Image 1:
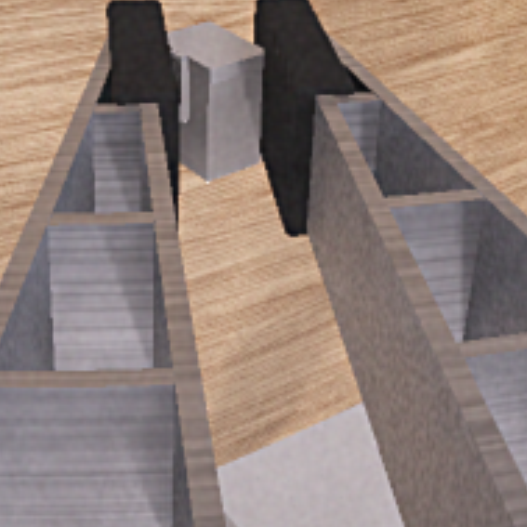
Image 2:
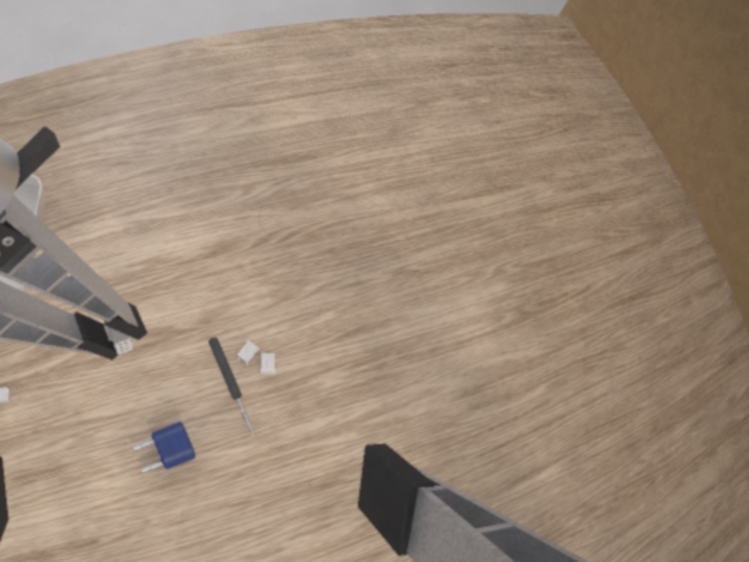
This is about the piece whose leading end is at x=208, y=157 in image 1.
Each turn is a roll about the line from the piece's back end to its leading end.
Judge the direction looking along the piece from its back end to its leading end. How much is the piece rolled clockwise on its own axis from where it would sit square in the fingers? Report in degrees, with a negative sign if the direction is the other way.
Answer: -30
